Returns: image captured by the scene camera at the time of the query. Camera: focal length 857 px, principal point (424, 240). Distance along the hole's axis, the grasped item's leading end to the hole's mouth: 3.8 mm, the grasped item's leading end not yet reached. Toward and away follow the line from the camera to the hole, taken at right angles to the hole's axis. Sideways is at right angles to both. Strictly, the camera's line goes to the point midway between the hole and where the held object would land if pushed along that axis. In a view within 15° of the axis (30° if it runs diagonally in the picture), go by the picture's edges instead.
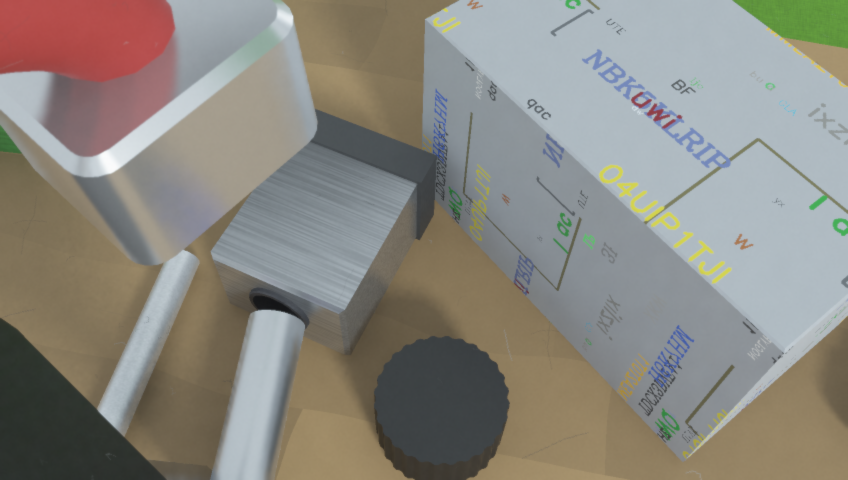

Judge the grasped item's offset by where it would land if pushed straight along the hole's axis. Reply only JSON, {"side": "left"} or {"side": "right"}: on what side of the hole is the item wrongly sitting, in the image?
{"side": "right"}
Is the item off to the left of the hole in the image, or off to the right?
It's off to the right.
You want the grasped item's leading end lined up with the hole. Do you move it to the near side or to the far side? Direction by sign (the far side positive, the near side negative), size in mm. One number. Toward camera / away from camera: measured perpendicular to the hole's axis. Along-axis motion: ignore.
3
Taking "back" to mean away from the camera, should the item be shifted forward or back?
back
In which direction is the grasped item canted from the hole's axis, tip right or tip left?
left
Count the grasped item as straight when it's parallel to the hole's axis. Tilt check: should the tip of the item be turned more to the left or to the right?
right
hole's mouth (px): (277, 312)
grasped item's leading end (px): (277, 322)
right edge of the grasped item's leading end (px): (304, 329)
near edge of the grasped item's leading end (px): (282, 312)
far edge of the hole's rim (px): (272, 319)
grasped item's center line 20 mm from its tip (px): (262, 389)
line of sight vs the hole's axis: 71°
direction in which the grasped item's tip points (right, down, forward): [0.12, -0.86, 0.49]
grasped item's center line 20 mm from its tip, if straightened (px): (240, 382)
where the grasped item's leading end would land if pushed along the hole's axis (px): (283, 311)
